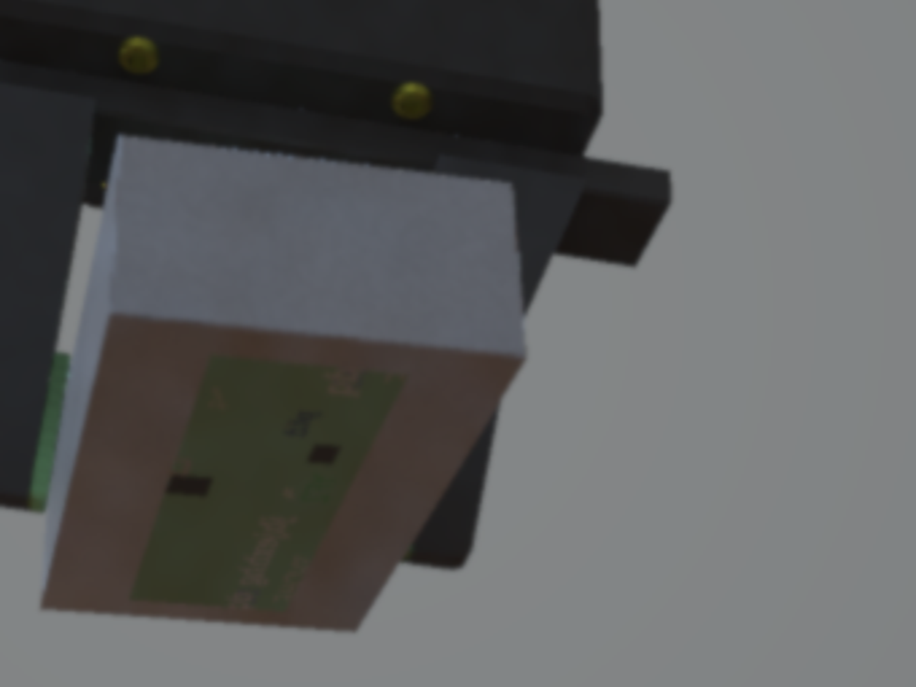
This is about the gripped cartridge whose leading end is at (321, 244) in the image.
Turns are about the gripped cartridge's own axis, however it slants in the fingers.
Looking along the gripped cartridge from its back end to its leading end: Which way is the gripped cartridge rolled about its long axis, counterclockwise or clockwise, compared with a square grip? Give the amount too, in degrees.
5 degrees clockwise
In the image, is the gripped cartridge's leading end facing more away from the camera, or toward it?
Toward
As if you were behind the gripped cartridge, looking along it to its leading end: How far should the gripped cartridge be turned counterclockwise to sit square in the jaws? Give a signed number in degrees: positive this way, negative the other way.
5
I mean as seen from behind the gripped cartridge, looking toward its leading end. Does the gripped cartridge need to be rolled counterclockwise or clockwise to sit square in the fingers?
Counterclockwise
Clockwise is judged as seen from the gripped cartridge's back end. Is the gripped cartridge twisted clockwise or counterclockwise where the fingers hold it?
Clockwise
